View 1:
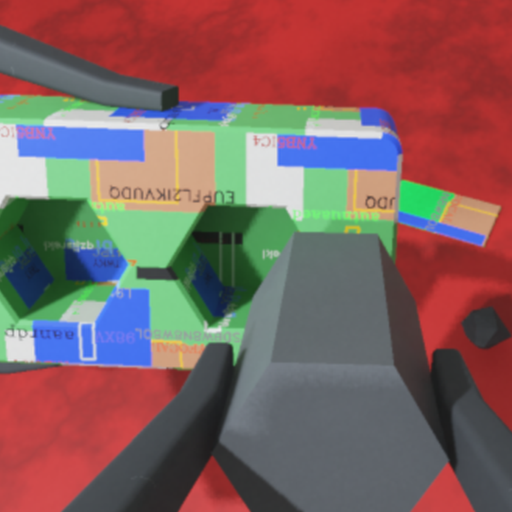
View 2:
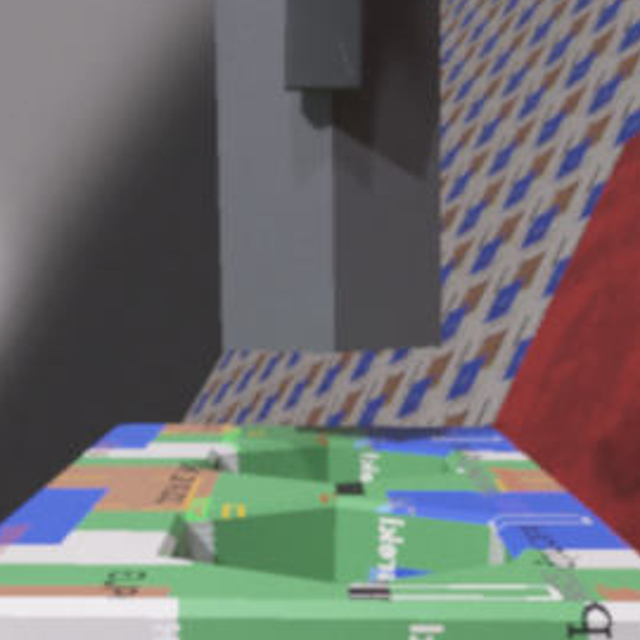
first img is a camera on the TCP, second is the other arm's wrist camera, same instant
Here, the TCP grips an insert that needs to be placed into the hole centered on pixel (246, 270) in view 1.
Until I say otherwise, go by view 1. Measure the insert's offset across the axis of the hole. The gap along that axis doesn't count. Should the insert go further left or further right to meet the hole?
left

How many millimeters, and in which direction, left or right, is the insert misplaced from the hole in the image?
22 mm, right

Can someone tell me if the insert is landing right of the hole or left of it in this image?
It's landing right of it.
